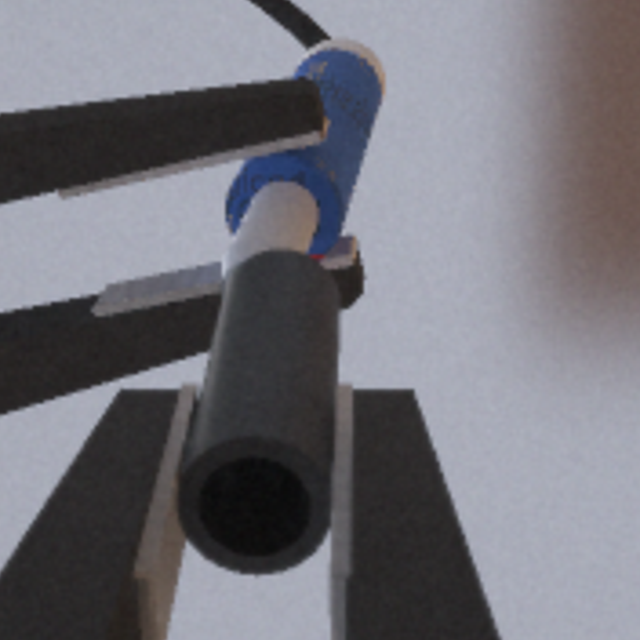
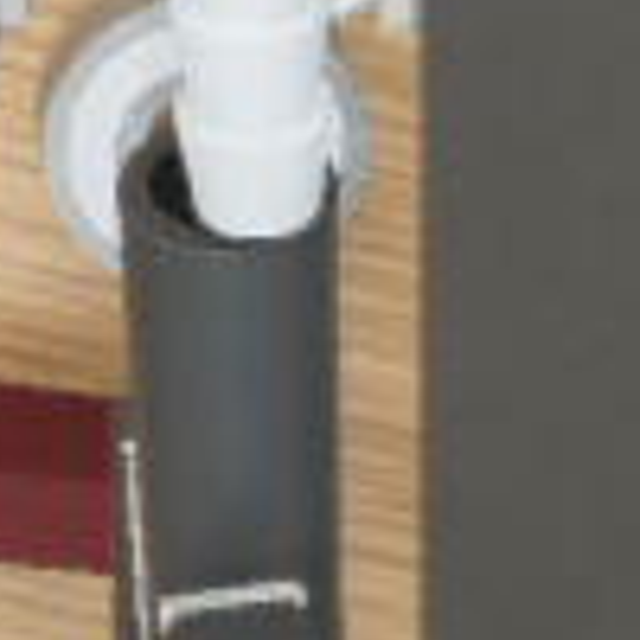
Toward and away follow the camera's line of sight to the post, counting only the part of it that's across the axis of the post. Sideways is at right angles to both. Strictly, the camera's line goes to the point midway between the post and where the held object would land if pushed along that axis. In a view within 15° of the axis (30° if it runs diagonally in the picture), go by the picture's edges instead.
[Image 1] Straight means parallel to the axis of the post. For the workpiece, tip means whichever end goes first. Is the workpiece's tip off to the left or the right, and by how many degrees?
The left, 4°
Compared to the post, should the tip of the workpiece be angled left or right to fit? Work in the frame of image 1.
Right.
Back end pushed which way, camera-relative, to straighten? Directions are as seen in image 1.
Away from the camera.
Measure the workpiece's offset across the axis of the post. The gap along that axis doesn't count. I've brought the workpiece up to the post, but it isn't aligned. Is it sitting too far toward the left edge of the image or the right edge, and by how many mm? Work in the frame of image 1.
The right edge, 4 mm
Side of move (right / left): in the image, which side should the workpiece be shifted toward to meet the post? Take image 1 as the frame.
Left
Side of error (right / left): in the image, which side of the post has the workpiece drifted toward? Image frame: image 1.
Right
